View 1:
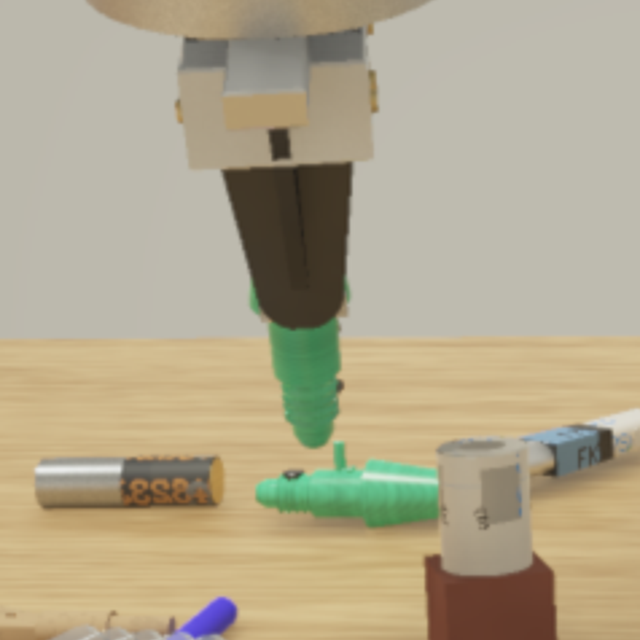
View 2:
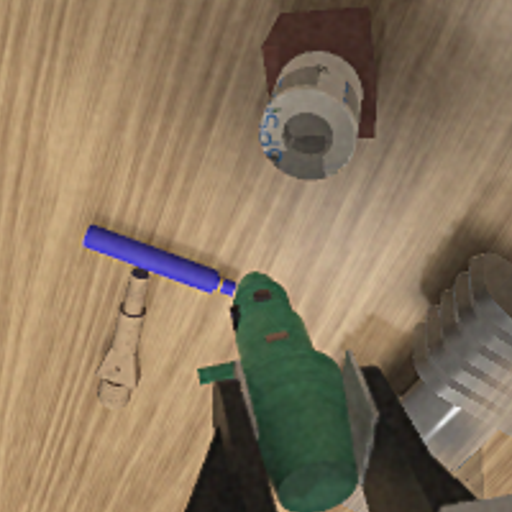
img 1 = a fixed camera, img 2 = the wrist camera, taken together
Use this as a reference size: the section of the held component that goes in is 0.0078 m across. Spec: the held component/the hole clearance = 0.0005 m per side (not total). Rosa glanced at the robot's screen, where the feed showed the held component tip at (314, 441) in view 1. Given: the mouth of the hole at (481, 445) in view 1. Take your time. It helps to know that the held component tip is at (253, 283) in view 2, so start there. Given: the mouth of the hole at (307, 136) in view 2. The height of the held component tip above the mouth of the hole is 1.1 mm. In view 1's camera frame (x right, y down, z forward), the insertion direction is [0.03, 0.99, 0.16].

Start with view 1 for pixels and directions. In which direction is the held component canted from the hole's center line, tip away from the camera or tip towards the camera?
Away

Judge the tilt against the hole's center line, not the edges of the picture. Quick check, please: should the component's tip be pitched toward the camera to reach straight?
Yes

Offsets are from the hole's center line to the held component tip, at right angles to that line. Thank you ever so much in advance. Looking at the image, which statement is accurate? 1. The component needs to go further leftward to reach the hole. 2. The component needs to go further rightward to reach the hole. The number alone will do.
2

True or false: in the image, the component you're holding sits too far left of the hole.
True

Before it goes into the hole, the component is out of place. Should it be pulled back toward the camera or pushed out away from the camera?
Pulled back
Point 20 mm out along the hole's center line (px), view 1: (476, 339)
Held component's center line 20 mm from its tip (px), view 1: (305, 349)
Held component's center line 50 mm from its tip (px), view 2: (316, 481)
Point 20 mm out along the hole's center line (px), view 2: (293, 188)
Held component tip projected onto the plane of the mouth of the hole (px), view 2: (254, 279)
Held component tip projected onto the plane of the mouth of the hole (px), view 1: (315, 446)

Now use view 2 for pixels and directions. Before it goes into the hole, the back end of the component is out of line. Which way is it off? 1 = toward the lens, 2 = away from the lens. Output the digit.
1
